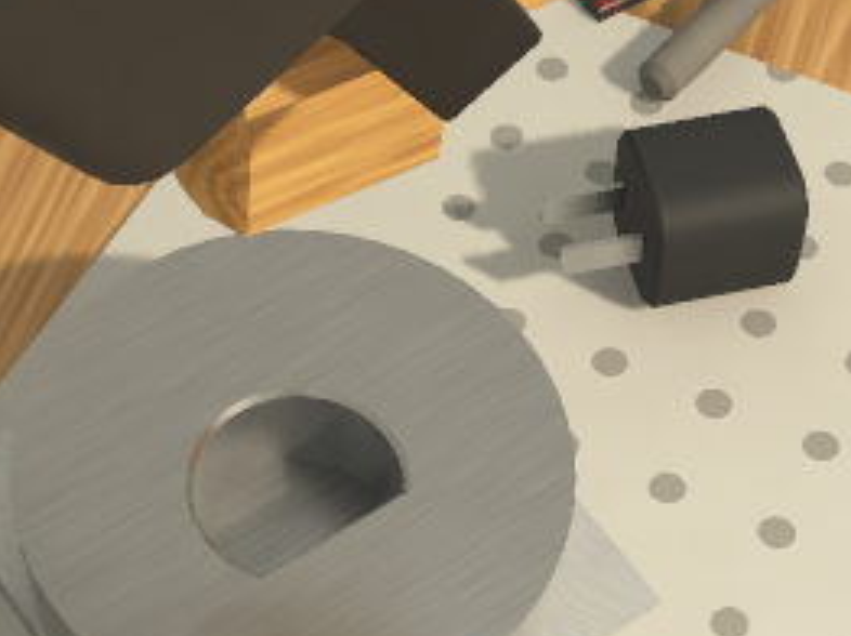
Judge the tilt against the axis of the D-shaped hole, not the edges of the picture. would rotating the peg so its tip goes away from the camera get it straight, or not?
yes

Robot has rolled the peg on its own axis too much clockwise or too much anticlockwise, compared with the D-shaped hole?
clockwise
